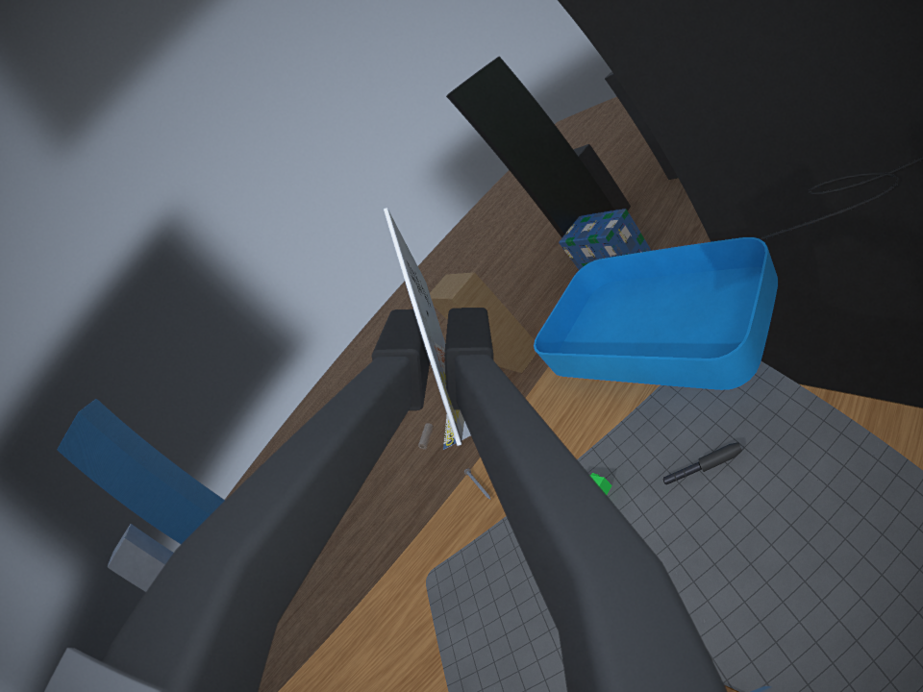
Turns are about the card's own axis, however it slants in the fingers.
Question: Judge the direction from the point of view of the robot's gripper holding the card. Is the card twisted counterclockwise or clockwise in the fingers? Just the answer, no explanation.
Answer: Counterclockwise
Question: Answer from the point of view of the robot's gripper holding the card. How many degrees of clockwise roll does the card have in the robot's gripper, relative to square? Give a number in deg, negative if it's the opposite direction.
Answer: -16.5
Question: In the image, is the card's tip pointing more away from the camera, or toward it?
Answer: Away
